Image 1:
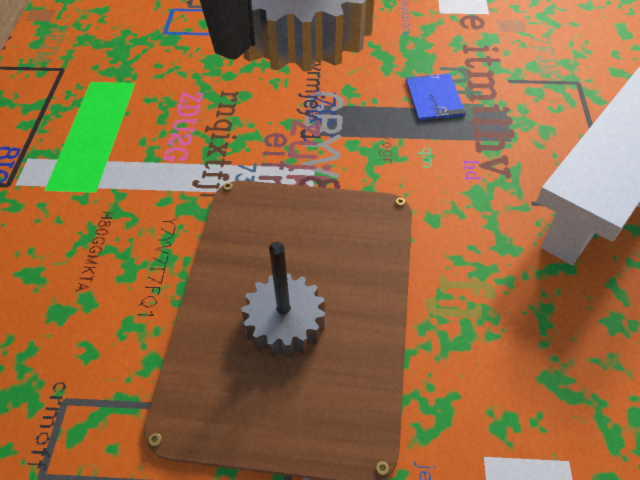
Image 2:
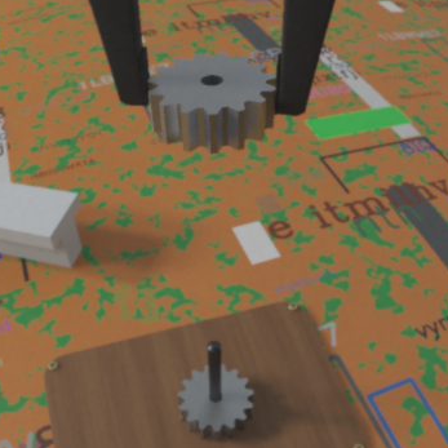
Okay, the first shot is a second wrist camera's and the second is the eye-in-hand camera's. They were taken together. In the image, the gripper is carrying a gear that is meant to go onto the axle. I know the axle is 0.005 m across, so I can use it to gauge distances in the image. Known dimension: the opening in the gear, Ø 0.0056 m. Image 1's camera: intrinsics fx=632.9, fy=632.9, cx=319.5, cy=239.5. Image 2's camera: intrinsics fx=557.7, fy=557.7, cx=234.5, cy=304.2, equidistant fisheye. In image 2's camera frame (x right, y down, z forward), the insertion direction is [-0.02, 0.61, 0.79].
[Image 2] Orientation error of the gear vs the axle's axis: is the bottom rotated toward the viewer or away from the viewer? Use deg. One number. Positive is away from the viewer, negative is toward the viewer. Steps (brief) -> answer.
If it were straight, the gear would be seen about 57° from end-on
It's seen about 57° from end-on
Its rear end leans 57 - 57 = 0°
Answer: 0
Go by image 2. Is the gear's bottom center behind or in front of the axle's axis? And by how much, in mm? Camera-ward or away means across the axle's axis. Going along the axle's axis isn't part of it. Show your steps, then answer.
Image 2: bottom at (212, 117), axle at (214, 344)
Image 1: bottom at (298, 25), axle at (276, 245)
Let g be the gap along the axis, d the offset away from image 2's camera, and s the offset to the right in image 2
s ≈ 0.8 mm
In image 2 it looks 57.3 mm out along the axis: 0.55 g + 0.84 d = 57.3
In image 1 it looks 46.2 mm out along the axis: 0.6 g - 0.4 d - 0.69 s = 46.2
Solving: g = 85.9 mm, d = 12.0 mm
Answer: behind, 12.0 mm
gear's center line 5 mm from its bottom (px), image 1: (297, 4)
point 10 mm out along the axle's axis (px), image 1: (274, 226)
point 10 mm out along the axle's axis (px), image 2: (213, 328)
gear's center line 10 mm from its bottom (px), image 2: (211, 84)
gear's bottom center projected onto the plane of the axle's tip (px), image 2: (215, 317)
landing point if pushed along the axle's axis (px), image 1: (309, 258)
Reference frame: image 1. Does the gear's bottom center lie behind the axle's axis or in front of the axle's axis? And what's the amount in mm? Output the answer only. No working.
in front, 6.3 mm
